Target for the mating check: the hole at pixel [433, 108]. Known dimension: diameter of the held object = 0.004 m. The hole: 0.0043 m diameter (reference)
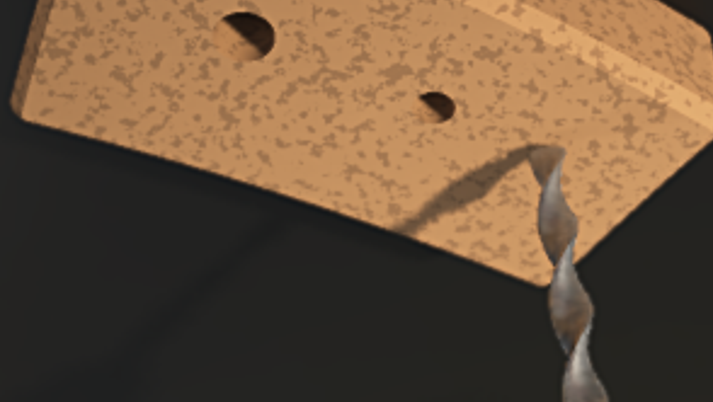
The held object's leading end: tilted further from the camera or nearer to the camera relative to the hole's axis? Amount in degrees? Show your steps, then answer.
Leading end at (546, 152)
20 mm back along its center line: (571, 311)
If it were straight, that would be at (550, 299)
The difference has a component of 13.6 px further from the camera
At about 6.83 px/mm, that's 13.6 / 6.83 = 2.0 mm
Its back end leans asin(2.0 / 20) = 6° that way, so its leading end points nearer to the camera
Final answer: Nearer, 6 degrees
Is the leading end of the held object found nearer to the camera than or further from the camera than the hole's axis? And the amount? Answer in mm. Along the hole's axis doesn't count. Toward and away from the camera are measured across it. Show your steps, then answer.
Leading end at (546, 152), hole at (433, 108)
Gap along the axis ≈ 1.6 mm
Pushed straight in, it lands at (546, 142)
Its miss has a component of 33.4 px further from the camera
Scale that way ≈ 7.23 px/mm
Offset = 33.4 / 7.23 = 4.6 mm
Final answer: Further, 4.6 mm
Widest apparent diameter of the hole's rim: 44 px
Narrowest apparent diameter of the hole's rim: 32 px
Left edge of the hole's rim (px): (411, 108)
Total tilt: 8 degrees
